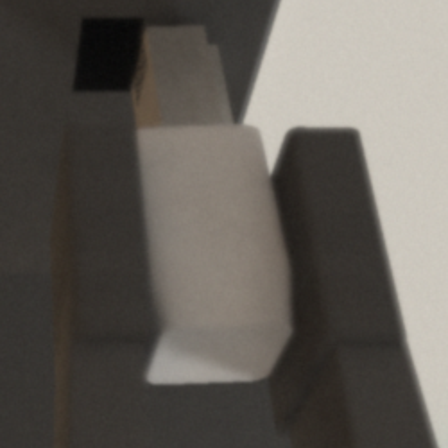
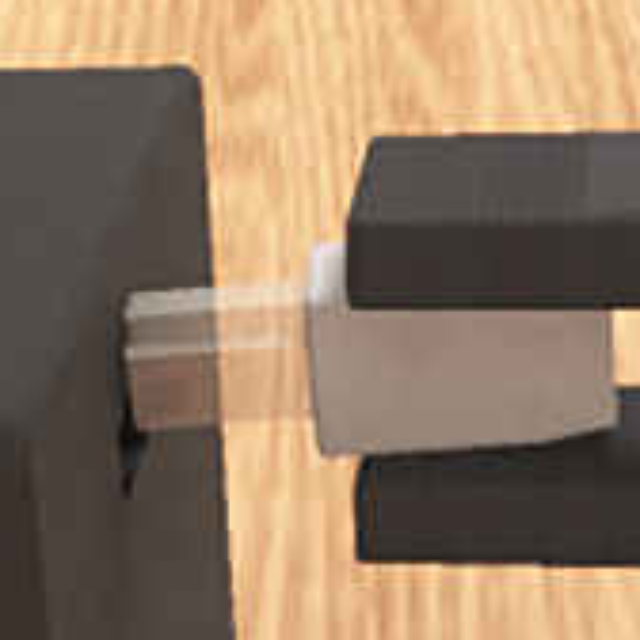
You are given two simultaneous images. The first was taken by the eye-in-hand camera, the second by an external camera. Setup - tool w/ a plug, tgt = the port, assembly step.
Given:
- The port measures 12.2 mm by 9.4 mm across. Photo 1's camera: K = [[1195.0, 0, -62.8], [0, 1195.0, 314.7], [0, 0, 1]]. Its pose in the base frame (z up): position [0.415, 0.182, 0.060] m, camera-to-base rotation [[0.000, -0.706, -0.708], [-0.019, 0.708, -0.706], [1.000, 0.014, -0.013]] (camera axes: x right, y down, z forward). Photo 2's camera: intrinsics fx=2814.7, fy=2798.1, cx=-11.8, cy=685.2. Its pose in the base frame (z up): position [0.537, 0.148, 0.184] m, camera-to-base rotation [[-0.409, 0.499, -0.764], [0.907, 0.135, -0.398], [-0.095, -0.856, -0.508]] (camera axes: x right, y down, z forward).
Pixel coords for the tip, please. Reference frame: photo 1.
(166, 59)
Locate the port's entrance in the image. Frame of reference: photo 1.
(107, 56)
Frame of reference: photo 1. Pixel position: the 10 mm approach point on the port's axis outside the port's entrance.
(112, 118)
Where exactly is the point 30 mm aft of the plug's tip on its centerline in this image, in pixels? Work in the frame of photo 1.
(203, 277)
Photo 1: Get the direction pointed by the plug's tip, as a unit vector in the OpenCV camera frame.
[-0.04, -0.87, 0.49]
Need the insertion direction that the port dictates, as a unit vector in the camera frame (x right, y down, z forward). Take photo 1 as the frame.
[0.02, -0.84, 0.55]
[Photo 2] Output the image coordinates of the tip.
(135, 365)
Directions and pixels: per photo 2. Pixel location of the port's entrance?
(133, 437)
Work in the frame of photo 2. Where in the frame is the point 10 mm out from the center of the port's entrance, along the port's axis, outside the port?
(248, 438)
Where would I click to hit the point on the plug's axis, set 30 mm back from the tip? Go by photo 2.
(495, 337)
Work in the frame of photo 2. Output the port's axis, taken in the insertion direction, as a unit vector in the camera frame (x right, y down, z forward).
[-0.97, -0.03, 0.24]
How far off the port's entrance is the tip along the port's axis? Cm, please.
0.07 cm
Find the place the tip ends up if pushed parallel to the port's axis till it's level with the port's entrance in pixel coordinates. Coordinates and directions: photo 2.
(127, 365)
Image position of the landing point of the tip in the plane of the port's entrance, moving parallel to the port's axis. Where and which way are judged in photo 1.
(165, 54)
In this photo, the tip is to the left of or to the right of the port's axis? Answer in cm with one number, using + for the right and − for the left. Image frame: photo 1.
0.68
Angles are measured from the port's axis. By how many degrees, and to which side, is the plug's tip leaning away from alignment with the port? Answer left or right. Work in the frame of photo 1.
2.3 degrees, left
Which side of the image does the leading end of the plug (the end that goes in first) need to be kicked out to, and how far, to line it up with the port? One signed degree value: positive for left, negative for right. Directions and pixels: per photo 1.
-2.3°
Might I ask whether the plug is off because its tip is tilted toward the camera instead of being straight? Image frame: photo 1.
Yes
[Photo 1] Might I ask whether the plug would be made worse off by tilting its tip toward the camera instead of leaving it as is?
Yes
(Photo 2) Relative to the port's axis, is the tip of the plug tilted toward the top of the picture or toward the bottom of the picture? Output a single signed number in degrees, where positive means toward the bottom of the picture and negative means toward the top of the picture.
4.8
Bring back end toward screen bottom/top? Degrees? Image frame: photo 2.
Toward screen bottom, 4.8°
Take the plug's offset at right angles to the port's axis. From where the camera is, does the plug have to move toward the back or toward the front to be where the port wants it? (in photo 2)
back
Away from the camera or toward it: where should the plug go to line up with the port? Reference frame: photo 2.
Away from it
